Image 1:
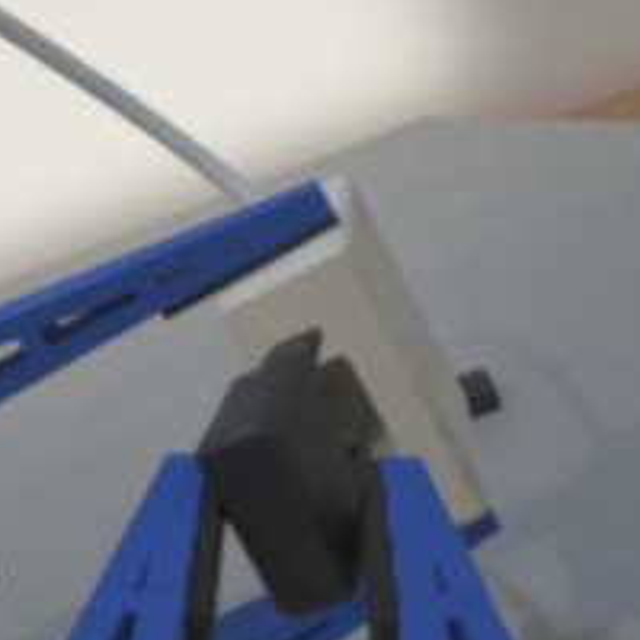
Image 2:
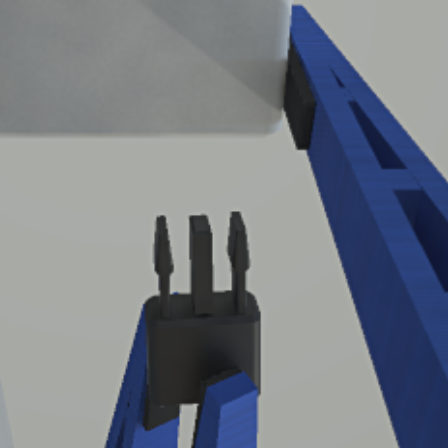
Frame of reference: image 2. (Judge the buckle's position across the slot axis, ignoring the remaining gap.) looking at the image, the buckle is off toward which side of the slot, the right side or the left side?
the right side

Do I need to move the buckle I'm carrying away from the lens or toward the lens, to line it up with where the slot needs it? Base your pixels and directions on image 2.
I need to move it toward the lens.

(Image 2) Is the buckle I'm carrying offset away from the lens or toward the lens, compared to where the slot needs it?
It's offset away from the lens.

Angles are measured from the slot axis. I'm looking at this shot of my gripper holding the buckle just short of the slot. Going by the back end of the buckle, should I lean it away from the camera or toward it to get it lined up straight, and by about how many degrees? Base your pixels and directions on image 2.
Away from the camera, 5°

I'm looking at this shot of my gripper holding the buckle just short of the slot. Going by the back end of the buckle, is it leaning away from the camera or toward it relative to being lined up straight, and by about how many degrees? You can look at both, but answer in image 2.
Toward the camera, 5°

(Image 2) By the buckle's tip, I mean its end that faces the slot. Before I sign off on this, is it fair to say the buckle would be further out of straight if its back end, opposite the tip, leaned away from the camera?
No

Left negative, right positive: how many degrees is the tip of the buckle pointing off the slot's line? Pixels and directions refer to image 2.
-3°

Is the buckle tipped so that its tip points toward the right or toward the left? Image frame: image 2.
Its tip points toward the left.

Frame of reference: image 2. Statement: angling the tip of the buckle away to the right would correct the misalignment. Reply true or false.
true
